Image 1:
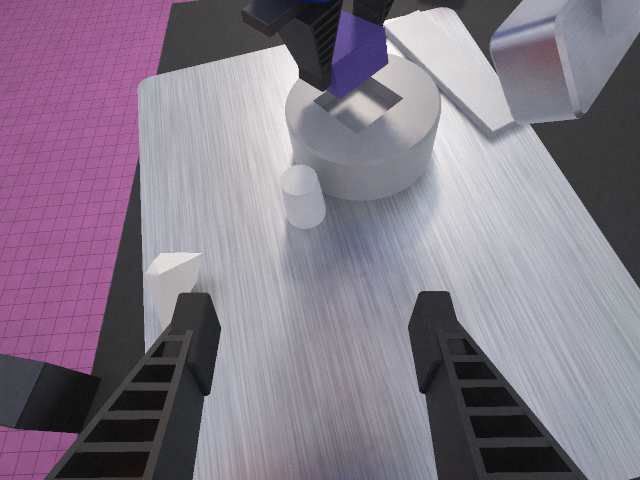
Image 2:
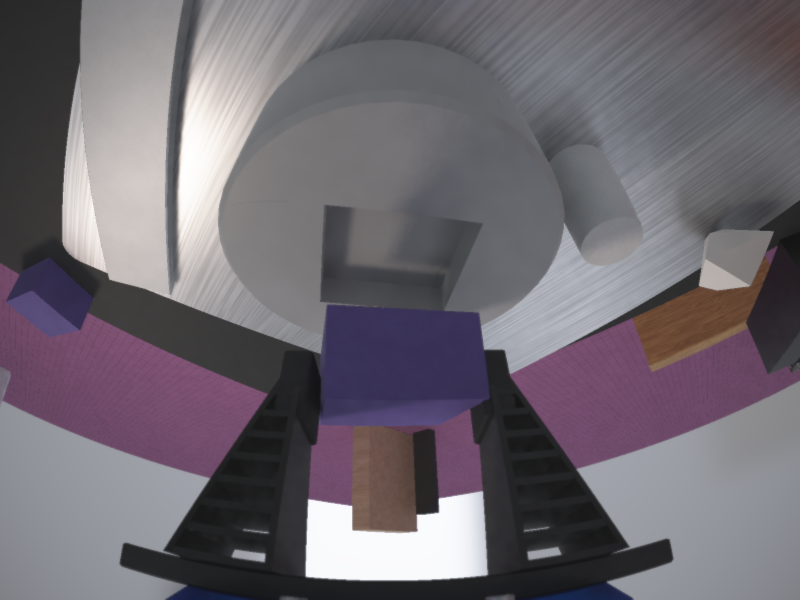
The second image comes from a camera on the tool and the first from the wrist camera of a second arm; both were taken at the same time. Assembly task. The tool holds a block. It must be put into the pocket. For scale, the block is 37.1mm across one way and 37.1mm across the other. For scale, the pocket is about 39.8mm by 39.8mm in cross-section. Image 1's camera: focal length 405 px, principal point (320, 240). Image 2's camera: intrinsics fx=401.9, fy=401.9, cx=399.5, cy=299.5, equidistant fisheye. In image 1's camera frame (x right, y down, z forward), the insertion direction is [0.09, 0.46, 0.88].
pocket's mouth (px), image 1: (357, 99)
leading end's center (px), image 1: (344, 70)
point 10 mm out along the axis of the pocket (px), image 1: (357, 86)
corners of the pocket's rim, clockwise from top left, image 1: (312, 100), (358, 68), (403, 98), (356, 134)
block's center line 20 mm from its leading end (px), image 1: (337, 38)
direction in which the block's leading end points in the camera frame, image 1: [0.23, 0.53, 0.81]
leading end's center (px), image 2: (390, 336)
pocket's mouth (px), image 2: (392, 266)
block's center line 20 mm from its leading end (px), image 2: (393, 408)
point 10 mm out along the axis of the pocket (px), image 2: (393, 294)
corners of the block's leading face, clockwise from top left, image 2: (326, 303), (479, 312), (435, 359), (320, 355)
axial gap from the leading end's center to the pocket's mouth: 16.6 mm
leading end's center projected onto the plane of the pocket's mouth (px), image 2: (390, 289)
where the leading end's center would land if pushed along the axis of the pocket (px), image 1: (345, 92)

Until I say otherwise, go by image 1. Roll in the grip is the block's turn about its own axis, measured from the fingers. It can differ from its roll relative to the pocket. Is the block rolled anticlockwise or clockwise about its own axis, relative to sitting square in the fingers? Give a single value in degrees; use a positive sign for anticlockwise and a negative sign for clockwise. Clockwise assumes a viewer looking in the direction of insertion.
-12

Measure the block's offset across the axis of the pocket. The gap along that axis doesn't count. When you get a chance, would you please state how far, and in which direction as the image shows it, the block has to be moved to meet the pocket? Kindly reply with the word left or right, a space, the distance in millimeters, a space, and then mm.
right 7.6 mm

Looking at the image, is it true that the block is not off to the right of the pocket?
Yes

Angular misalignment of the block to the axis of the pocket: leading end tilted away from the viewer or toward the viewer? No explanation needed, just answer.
toward

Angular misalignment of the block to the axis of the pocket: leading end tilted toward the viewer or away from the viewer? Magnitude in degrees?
toward, 5°

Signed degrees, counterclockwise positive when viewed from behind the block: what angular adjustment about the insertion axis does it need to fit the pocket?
+2

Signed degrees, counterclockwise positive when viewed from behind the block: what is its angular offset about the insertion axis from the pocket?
-2

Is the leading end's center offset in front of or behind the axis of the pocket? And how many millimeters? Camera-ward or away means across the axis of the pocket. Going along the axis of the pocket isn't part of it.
behind, 7.1 mm

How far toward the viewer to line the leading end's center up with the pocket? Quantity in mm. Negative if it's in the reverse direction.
+7.1

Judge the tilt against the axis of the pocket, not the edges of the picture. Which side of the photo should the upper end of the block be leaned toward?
The right.

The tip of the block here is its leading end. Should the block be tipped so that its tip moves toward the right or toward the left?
Its tip should move toward the left.
